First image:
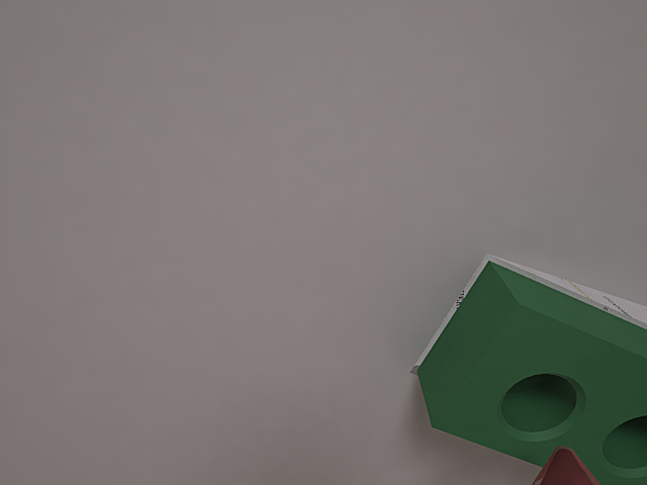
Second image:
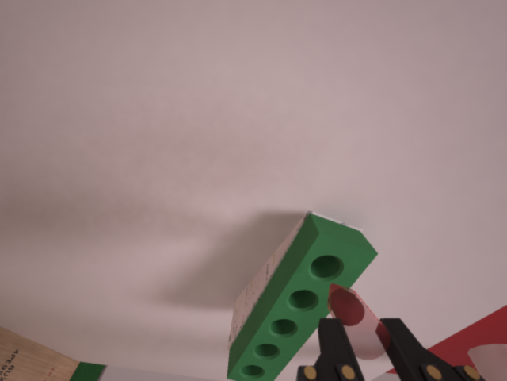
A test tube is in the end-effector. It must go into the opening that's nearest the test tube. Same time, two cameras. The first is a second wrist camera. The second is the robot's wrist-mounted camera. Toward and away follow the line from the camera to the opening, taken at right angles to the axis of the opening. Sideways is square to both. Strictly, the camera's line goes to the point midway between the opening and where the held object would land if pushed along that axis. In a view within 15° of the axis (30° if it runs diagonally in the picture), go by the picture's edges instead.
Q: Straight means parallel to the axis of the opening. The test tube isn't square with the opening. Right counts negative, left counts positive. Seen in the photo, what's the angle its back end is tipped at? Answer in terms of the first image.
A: 16°
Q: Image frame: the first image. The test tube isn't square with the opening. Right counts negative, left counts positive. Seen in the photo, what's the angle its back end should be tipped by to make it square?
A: -16°
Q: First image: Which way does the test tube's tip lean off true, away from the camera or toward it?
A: Away
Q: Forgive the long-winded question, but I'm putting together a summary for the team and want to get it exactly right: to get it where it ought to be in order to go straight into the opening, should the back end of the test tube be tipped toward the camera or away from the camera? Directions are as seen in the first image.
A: Away
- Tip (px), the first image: (563, 452)
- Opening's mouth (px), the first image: (541, 408)
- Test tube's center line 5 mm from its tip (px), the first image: (565, 466)
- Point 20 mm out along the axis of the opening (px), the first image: (570, 460)
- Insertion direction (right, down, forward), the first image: [0.00, -0.41, 0.91]
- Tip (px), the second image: (333, 286)
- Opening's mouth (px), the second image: (326, 268)
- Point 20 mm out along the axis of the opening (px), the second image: (335, 291)
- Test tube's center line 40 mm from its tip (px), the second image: (362, 331)
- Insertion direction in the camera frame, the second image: [0.00, -0.41, 0.91]
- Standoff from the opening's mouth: 16.8 mm
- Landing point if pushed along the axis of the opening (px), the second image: (325, 268)
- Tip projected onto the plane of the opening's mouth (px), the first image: (540, 409)
